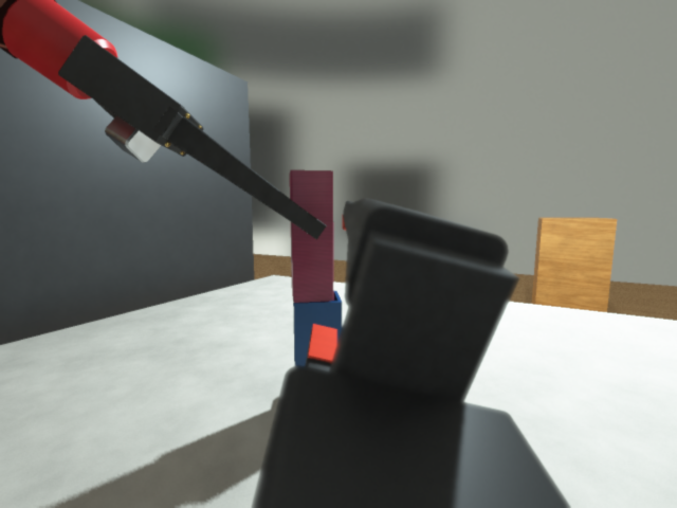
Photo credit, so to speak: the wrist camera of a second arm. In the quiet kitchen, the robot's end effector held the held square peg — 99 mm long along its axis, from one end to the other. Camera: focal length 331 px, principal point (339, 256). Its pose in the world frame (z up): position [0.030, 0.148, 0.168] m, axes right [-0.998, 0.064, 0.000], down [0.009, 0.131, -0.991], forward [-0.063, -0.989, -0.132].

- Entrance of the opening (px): (316, 296)
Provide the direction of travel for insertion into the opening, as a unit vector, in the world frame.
[0.00, 0.00, -1.00]
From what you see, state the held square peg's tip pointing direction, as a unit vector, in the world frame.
[0.00, -0.02, -1.00]
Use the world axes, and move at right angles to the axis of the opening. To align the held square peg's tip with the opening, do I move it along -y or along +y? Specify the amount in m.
Unclear from this view: somewhere between 0.0130 m -y and 0.0020 m +y. A closer look or another angle would help.
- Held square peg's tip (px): (311, 296)
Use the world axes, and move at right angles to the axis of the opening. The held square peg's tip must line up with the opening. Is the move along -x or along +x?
-x
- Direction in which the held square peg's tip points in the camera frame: [0.00, 0.99, 0.15]
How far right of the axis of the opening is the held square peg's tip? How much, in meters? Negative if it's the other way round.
-0.0041
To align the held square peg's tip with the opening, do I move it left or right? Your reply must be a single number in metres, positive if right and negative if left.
0.0041
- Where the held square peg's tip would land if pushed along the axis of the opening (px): (311, 296)
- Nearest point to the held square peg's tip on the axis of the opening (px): (316, 295)
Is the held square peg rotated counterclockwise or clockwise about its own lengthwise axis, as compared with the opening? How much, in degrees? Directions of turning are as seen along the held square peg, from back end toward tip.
3 degrees counterclockwise
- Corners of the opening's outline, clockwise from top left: (297, 292), (334, 291), (338, 301), (296, 302)
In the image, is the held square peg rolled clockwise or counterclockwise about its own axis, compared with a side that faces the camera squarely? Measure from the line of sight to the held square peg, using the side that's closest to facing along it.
Counterclockwise
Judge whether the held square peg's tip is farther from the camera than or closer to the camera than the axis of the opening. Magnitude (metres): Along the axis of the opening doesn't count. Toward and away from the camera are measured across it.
Can't tell exactly from this view: somewhere between 0.0100 m closer and 0.0040 m farther. I'd look again from closer, or from another side.
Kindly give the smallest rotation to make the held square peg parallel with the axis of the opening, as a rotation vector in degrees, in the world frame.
[1, 0, 0]
